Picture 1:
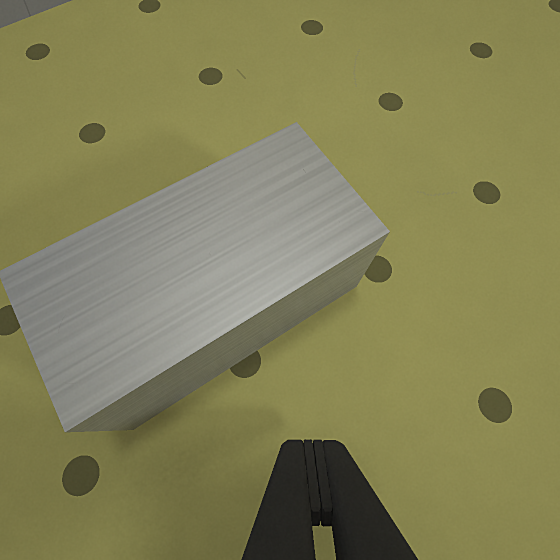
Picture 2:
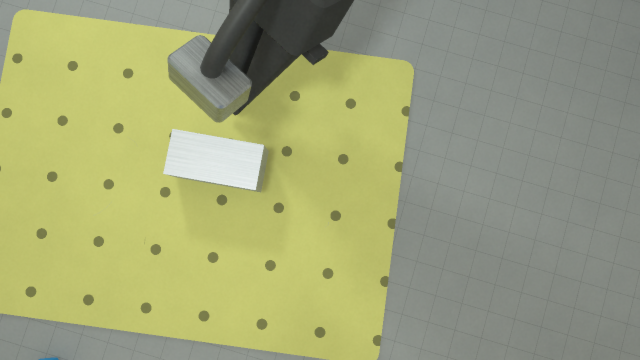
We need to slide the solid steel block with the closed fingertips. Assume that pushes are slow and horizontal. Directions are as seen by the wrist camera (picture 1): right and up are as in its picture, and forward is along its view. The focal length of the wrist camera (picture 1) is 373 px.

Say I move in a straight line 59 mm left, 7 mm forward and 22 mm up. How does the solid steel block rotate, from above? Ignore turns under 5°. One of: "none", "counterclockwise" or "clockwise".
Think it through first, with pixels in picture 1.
The push goes from (312, 446) to (89, 351).
In picture 1, it goes mostly left.
The center of mass is at (212, 280). Projected to the push's height, it's at (215, 288).
The push's line passes below the center of mass.
Pushing left, below the center of mass, turns it clockwise.
Answer: clockwise
